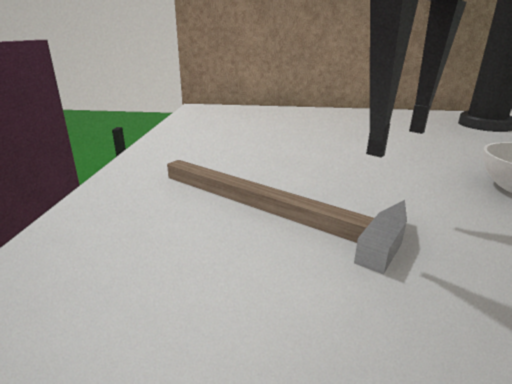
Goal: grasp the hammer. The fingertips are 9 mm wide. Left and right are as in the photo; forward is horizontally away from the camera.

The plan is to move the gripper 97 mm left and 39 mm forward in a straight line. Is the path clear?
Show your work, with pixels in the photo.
Path of the gripper's tip: [398, 142] to [273, 127]
Height above the table: 80 mm to 80 mm
Nothing is in the way.
Answer: Yes.
